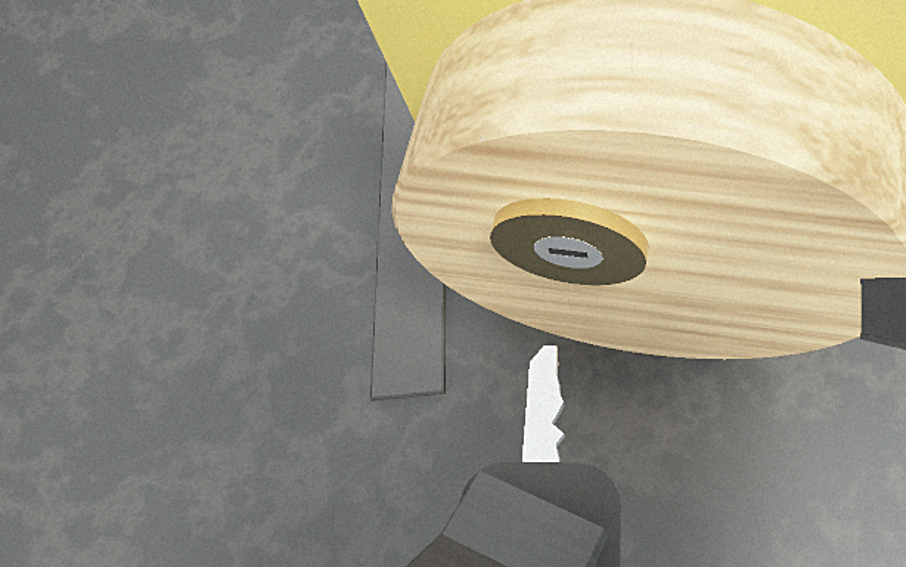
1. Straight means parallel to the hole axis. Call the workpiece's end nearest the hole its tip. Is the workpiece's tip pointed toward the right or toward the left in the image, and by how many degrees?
Toward the left, 7°

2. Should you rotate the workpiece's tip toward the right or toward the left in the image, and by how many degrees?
Toward the right, 7°

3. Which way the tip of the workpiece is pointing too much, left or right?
It points too much to the left.
